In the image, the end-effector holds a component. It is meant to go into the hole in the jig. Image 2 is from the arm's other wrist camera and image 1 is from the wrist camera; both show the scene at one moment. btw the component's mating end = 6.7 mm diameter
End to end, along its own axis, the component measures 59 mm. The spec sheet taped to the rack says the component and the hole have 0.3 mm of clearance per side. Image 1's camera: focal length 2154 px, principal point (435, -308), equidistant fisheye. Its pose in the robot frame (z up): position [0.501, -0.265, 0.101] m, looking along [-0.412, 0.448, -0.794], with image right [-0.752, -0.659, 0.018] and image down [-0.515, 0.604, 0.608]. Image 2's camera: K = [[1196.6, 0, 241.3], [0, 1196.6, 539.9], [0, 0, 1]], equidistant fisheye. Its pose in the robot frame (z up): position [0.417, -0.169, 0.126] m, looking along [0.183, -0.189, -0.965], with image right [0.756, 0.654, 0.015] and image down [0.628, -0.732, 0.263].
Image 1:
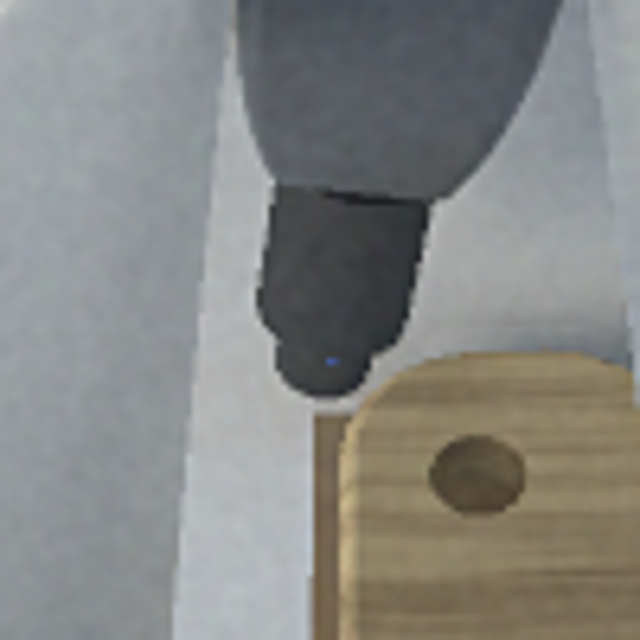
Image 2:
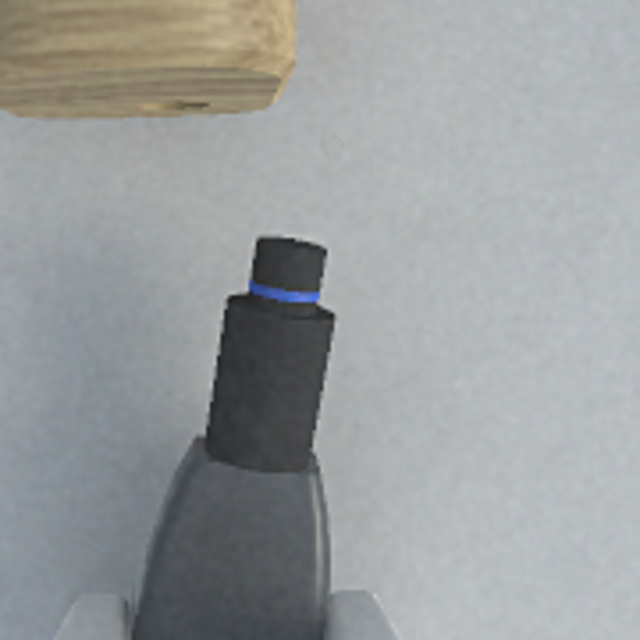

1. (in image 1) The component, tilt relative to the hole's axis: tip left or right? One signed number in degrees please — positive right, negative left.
-10

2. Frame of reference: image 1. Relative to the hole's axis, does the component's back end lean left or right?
right

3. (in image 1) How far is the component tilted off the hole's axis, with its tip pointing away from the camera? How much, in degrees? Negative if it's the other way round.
-7

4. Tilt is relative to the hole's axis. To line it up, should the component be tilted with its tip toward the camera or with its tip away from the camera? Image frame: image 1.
Tilt it 7° with its tip away from the camera.

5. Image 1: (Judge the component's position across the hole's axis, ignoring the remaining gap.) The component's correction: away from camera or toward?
Toward the camera.

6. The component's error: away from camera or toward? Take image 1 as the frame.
Away from the camera.
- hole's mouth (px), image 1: (478, 475)
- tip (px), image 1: (321, 365)
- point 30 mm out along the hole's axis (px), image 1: (481, 229)
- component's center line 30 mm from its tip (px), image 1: (381, 43)
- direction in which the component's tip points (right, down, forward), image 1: [-0.16, 0.85, 0.50]
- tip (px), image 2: (292, 243)
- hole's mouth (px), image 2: (170, 106)
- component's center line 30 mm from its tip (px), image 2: (242, 538)
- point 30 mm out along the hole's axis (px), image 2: (177, 427)
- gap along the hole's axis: 12.9 mm
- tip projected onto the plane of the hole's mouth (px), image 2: (290, 105)
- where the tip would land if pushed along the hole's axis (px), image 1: (329, 462)
